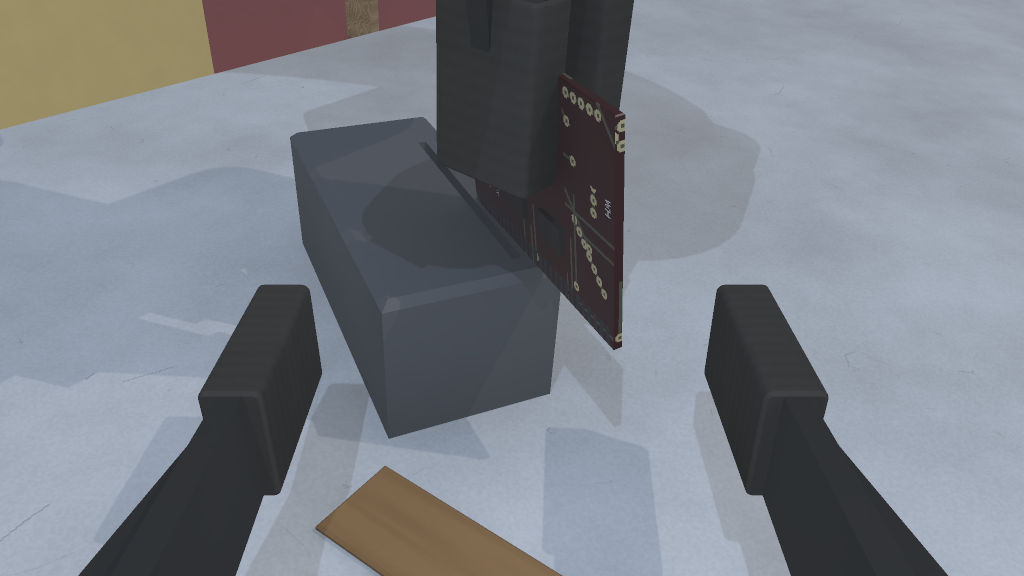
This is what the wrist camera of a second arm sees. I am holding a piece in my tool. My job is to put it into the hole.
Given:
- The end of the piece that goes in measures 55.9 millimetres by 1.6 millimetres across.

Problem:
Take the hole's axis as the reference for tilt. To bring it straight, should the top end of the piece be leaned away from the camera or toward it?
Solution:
Lean it 3 degrees away from the camera.
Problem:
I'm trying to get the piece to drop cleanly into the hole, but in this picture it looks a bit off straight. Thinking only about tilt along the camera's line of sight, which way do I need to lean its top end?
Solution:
Away from the camera
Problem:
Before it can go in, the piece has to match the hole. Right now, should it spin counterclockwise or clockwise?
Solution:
clockwise
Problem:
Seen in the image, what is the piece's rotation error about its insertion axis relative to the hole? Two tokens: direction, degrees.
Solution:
anticlockwise 2
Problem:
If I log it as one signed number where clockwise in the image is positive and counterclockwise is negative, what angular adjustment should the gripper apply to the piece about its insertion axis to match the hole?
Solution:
2°
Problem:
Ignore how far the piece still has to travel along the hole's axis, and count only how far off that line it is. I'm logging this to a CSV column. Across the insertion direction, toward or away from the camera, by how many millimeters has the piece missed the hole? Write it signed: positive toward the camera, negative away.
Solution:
27.8
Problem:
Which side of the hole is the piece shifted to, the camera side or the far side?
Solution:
The camera side, 27.8 mm.
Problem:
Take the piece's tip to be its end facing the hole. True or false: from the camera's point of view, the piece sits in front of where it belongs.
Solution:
True
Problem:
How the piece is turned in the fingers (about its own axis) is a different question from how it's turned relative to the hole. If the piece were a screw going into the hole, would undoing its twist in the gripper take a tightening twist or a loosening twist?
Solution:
It would take a loosening twist of 25 degrees.
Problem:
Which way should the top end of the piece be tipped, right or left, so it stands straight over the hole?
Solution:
It should be tipped right.
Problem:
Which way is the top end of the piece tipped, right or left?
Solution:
It's tipped left.
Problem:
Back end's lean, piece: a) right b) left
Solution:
b
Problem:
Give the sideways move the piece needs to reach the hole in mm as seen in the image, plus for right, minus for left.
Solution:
-16.4 mm
